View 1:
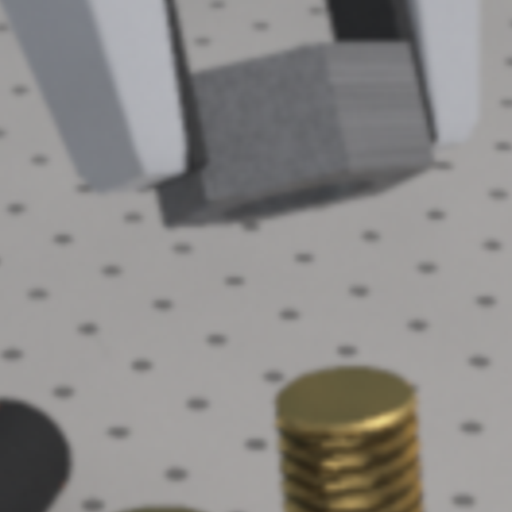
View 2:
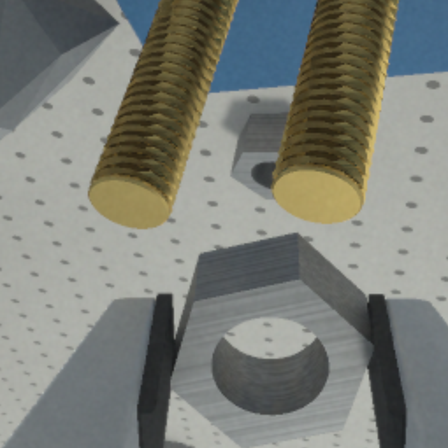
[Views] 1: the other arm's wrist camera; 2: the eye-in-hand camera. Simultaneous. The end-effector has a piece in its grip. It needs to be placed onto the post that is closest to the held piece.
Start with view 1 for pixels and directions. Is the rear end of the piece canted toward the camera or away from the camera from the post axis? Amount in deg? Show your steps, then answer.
If it were straight, the piece would be seen about 68° from end-on
It's seen about 97° from end-on
Its rear end leans 97 - 68 = 29° away from the camera, so its leading end points toward the camera
Final answer: 29° away
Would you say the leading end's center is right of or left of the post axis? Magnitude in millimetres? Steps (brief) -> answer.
Leading end at (298, 199), post at (344, 394)
Gap along the axis ≈ 17.7 mm
Pushed straight on, it lands at (314, 400)
Its miss has a component of 30.3 px left
Scale that way ≈ 12.38 px/mm
Offset = 30.3 / 12.38 = 2.4 mm
Final answer: 2.4 mm left
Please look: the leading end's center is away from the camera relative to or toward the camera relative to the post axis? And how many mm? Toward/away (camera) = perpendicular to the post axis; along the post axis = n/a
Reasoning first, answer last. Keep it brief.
View 1: leading end at (298, 199), post at (344, 394)
View 2: leading end at (269, 313), post at (316, 197)
Let g be the gap along the axis, d the offset away from view 1's camera, and s the offset to the right in view 1
s ≈ -2.4 mm
In view 1 it looks 15.6 mm out along the axis: 0.9 g + 0.44 d = 15.6
In view 2 it looks 14.0 mm out along the axis: 0.81 g - 0.5 d + 0.31 s = 14.0
Solving: g = 17.7 mm, d = -0.8 mm
Final answer: 0.8 mm toward
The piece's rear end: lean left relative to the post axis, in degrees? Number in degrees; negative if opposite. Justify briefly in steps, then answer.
Leading end at (298, 199)
10 mm back along its center line: (272, 77)
If it were straight, that would be at (289, 80)
The difference has a component of 17.0 px left
At about 12.78 px/mm, that's 17.0 / 12.78 = 1.3 mm
Its rear end leans asin(1.3 / 10) = 7° that way, so its leading end points right
Final answer: 7
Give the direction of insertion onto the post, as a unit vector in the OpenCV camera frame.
[0.09, 0.94, 0.33]
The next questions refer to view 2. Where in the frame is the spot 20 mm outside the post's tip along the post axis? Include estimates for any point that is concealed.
(286, 338)
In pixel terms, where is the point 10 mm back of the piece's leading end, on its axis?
(270, 366)
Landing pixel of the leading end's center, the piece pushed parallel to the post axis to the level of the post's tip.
(297, 190)
